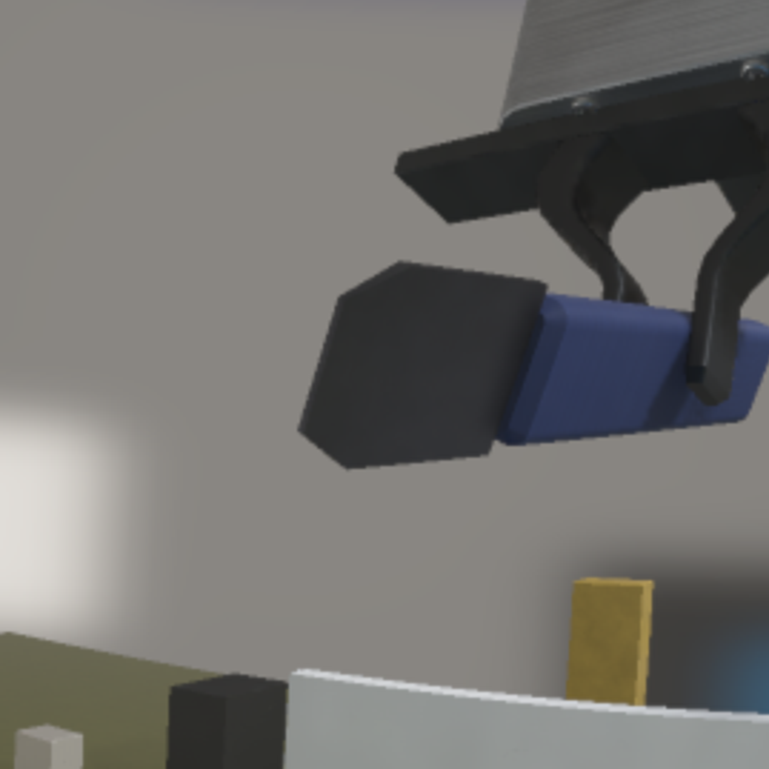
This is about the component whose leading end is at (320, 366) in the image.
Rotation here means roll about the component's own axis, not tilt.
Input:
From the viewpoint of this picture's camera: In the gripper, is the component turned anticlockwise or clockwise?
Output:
clockwise
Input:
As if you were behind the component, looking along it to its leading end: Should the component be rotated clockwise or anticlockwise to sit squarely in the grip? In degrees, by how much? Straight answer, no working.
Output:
clockwise, 25.4°
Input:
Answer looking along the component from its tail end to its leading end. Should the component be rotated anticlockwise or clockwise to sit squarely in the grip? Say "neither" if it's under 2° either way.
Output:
clockwise
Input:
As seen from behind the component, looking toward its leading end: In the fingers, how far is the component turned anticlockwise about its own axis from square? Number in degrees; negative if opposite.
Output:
25.4
